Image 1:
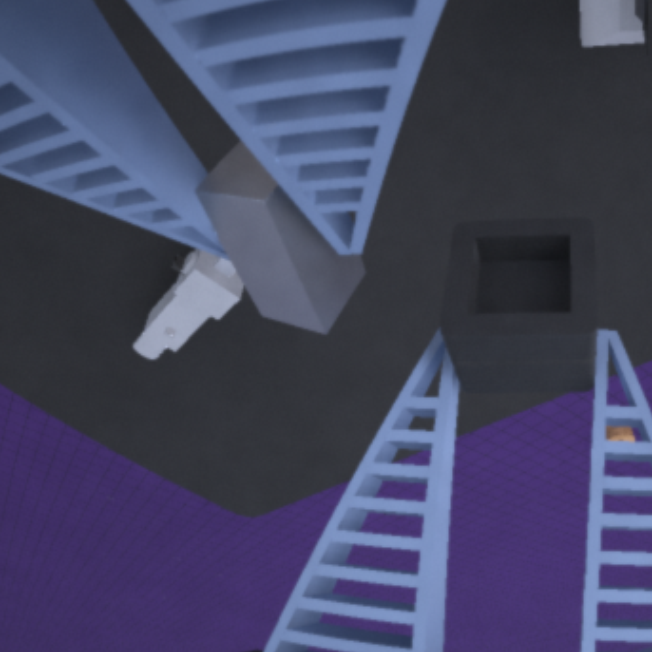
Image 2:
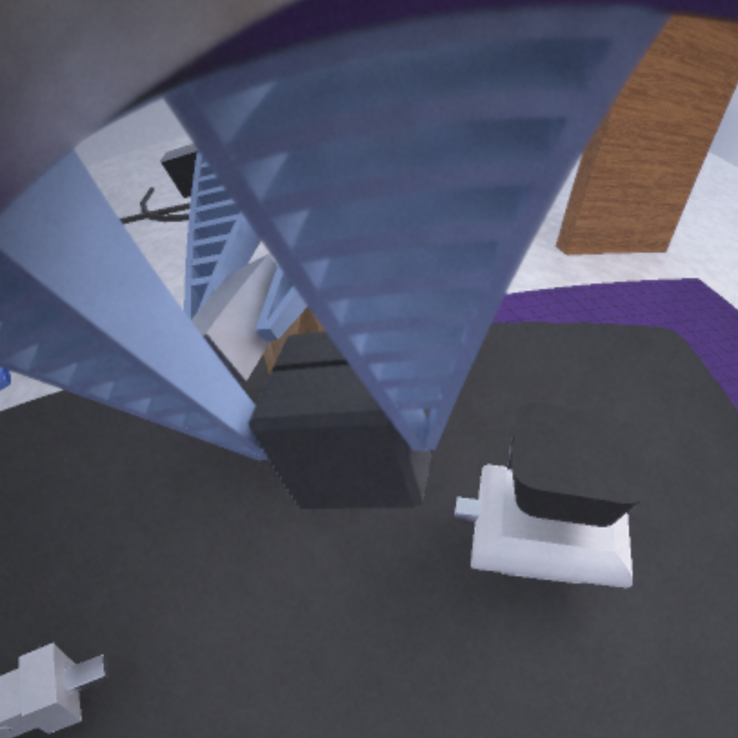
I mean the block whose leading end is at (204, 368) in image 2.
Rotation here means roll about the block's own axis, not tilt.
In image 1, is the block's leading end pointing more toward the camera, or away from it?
away

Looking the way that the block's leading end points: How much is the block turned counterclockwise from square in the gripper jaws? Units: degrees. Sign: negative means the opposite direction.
-18

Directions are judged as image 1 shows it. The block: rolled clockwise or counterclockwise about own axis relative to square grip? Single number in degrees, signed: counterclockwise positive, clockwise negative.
-18

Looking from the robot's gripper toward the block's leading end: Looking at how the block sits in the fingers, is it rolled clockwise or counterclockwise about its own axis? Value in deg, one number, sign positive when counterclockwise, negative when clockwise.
-18
